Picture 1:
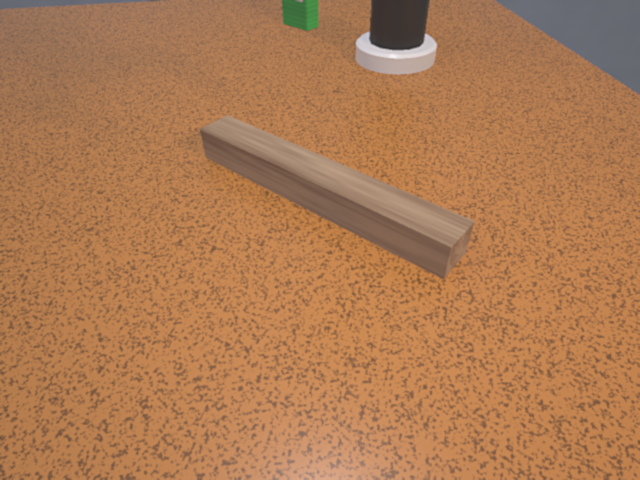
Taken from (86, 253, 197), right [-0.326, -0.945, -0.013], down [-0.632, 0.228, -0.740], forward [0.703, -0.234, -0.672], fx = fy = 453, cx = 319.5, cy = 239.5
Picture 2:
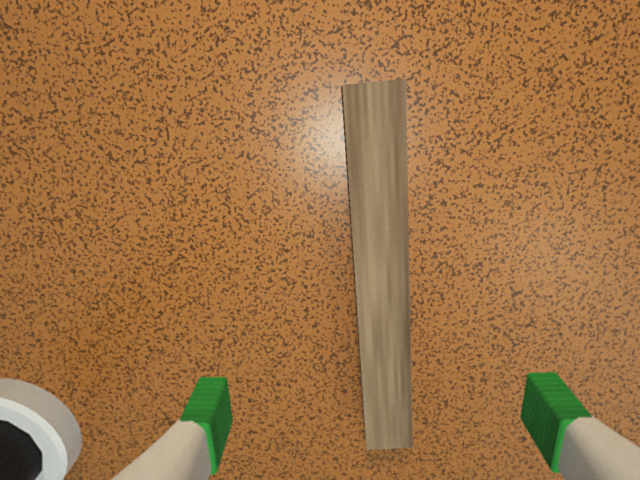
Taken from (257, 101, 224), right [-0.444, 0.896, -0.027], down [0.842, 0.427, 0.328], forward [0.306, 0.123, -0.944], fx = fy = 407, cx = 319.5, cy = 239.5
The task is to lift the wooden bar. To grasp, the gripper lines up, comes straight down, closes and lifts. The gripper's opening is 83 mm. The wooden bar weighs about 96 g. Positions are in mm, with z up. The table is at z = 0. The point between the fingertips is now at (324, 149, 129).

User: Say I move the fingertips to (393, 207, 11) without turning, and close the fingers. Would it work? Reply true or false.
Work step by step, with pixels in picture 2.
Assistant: Open fingertips: (318, 383) and (451, 381)
Their height above the table: 11 mm
Way in: clear.
The fingers overlap it by 15 mm from their tips.
Width at the pads: 29 mm
Once gripped, the pads press on it head-on.
Weight: about 96 g
Center of mass: (380, 284), 69 mm horizontally from the middle of where it's gripped
The pads can hold that.
Answer: true
